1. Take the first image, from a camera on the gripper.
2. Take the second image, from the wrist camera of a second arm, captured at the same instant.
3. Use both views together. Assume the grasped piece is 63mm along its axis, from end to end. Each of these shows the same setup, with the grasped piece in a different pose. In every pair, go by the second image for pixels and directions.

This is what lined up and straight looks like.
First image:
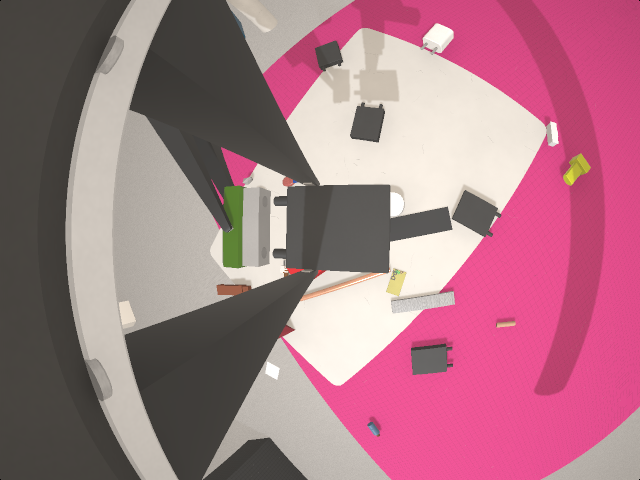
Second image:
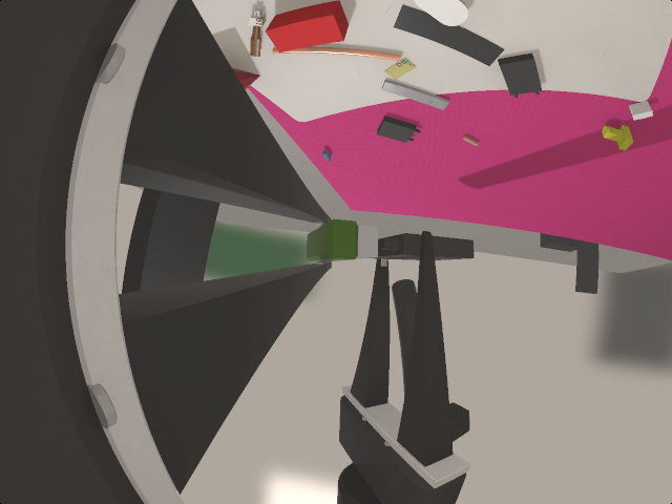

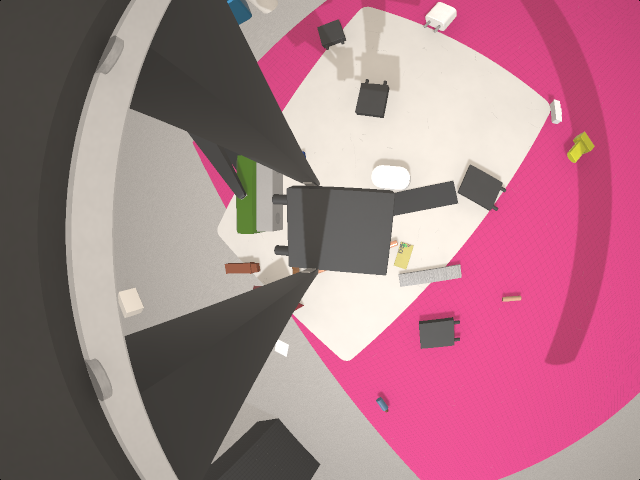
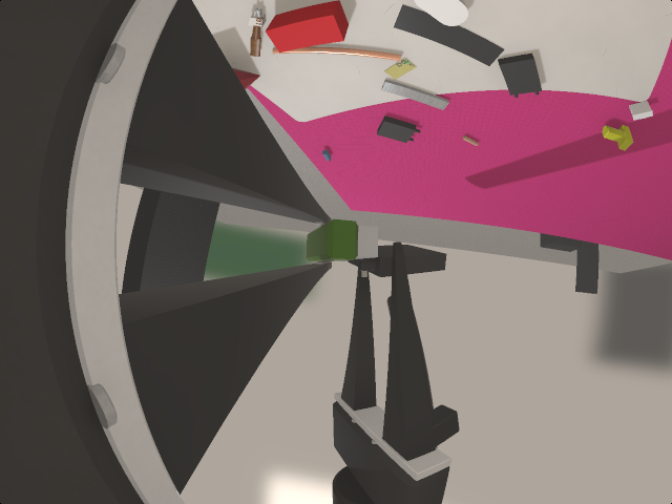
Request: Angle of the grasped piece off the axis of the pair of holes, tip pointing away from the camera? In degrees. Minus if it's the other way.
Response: -4

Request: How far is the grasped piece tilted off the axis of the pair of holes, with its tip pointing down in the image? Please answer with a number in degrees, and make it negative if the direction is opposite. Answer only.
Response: 5

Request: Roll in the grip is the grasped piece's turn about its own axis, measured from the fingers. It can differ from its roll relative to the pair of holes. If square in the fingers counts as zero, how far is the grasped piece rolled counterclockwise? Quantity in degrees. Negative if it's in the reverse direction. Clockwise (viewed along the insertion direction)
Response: 17

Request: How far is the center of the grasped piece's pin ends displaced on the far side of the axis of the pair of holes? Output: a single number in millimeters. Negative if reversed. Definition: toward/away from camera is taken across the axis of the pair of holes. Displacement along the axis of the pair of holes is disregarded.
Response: 17.9

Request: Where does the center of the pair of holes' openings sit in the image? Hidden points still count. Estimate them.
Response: [359, 245]

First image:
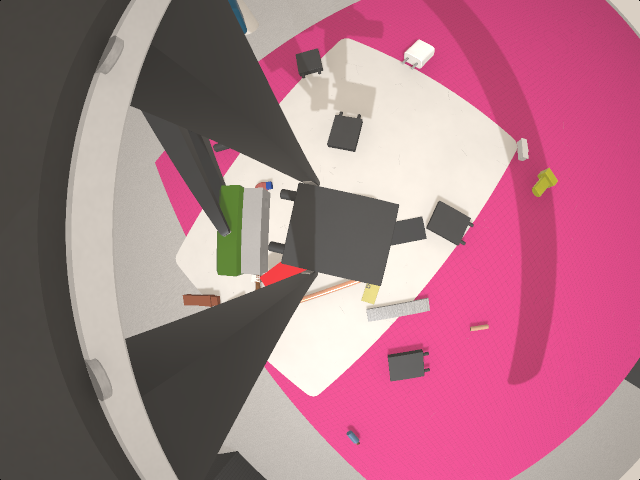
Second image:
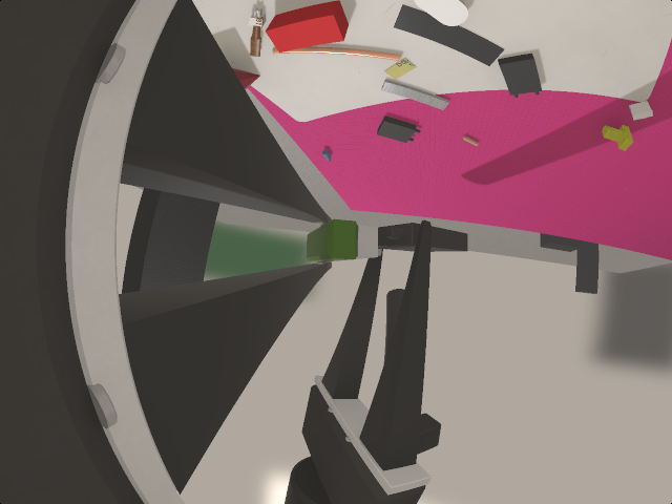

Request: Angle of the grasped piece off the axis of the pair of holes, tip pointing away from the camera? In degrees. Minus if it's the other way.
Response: -11

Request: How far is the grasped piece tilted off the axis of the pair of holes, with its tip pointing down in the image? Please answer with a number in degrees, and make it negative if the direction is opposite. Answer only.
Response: -1

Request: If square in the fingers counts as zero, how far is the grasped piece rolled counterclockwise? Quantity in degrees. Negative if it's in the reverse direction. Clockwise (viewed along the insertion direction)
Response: -1

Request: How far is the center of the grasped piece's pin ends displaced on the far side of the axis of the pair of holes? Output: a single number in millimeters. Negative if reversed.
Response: -6.1

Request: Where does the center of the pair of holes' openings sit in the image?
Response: [359, 245]
